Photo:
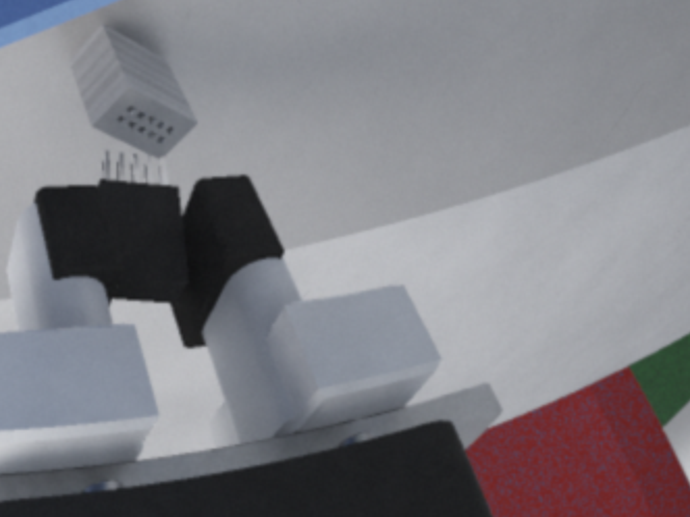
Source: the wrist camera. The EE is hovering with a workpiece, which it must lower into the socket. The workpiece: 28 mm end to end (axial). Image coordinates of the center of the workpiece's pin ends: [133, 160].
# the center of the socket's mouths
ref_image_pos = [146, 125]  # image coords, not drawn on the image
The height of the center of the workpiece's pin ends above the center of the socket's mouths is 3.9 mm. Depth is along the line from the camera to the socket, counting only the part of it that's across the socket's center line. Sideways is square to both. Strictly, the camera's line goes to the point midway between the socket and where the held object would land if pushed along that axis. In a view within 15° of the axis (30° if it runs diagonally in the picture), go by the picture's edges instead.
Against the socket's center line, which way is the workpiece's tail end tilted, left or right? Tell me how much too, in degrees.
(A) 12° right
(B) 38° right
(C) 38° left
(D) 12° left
D

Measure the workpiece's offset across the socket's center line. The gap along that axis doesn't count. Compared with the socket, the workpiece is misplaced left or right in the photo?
Left

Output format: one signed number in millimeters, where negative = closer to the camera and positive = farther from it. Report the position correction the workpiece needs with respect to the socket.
-3

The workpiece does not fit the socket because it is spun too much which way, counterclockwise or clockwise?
counterclockwise

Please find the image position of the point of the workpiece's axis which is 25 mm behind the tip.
[140, 277]

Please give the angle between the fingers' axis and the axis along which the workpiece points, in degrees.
12°

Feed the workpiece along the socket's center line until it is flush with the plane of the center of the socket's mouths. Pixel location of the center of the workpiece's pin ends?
[127, 145]
